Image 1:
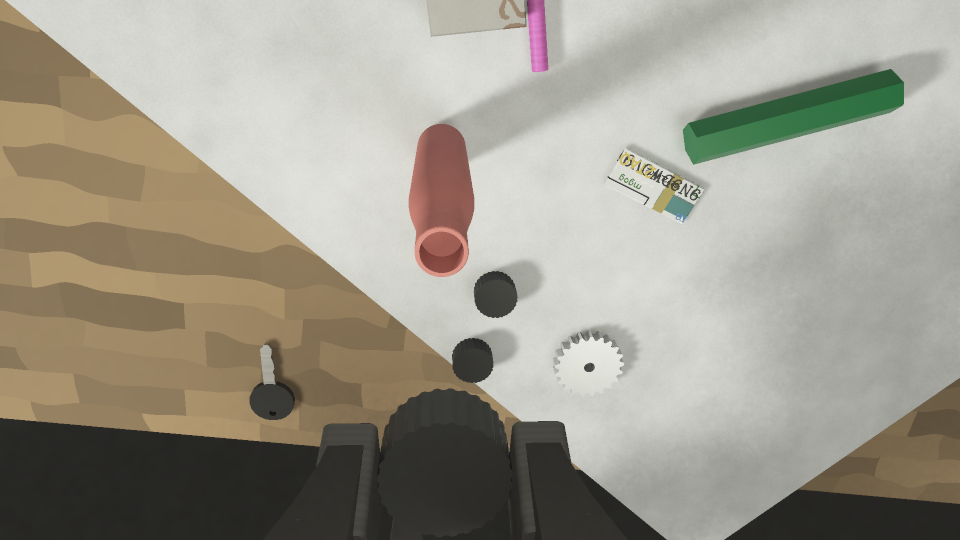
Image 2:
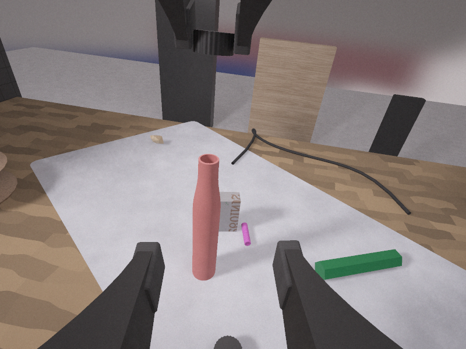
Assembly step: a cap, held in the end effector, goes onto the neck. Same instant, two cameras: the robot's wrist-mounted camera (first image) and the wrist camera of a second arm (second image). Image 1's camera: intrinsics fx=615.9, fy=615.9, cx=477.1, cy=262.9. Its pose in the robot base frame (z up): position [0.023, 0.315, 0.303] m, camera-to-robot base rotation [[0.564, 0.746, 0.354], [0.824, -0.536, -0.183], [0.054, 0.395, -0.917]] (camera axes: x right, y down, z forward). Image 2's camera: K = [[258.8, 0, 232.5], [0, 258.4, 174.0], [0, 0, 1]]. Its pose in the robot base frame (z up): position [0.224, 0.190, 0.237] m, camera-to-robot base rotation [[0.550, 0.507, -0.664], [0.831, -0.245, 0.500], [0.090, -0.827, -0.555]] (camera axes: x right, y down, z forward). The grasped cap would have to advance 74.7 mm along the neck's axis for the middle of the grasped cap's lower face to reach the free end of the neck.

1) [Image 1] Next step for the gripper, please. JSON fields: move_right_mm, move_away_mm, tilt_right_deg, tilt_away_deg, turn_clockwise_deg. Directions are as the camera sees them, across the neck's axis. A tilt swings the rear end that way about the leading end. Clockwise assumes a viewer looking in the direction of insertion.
{"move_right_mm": -0.5, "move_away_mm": -7.5, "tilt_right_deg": 0, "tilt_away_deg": 5, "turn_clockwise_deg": 0}
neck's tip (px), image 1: (441, 252)
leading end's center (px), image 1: (444, 443)
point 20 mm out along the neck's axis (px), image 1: (441, 281)
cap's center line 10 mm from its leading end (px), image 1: (445, 477)
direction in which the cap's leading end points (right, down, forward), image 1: [-0.06, -0.32, 0.95]
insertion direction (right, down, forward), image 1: [-0.05, -0.39, 0.92]
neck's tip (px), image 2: (208, 158)
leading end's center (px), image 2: (213, 53)
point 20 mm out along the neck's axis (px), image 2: (210, 134)
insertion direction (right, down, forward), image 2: [-0.09, 0.83, 0.56]
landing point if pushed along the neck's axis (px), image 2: (208, 164)
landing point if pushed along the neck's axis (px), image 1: (443, 276)
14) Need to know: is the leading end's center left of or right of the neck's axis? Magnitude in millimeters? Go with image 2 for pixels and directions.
0 mm
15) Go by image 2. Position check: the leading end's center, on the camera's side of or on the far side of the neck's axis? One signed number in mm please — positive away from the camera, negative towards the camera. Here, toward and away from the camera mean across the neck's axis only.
-8
